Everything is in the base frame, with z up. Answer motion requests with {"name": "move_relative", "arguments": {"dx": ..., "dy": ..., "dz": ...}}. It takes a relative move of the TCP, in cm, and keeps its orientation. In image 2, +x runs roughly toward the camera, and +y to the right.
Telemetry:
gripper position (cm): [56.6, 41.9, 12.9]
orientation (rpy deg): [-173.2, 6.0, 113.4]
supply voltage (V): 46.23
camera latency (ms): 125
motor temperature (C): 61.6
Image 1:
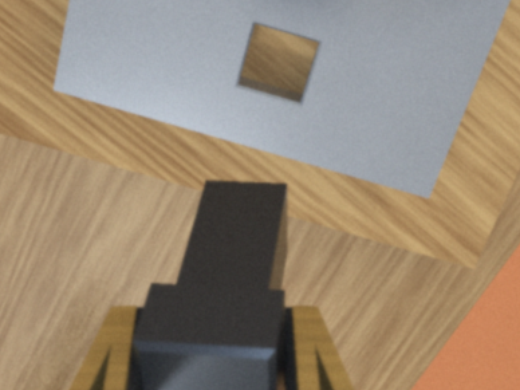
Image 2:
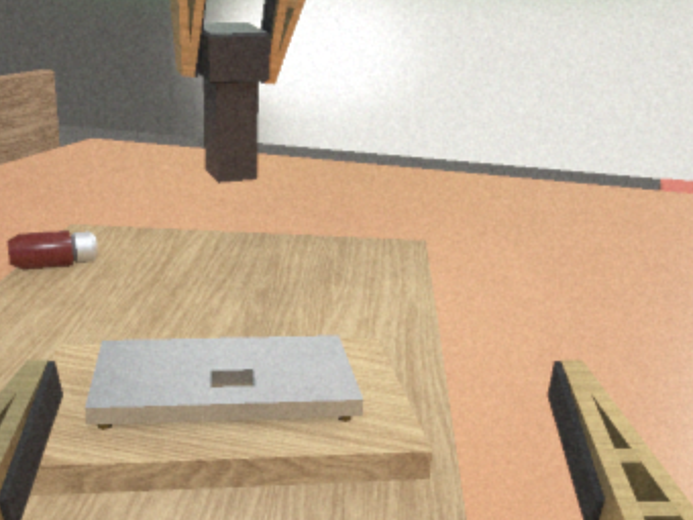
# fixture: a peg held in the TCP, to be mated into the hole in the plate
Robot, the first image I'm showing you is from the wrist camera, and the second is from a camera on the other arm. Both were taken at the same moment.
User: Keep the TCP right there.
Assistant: {"name": "move_relative", "arguments": {"dx": 0.0, "dy": 0.0, "dz": 0.0}}
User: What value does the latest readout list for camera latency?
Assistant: 125 ms
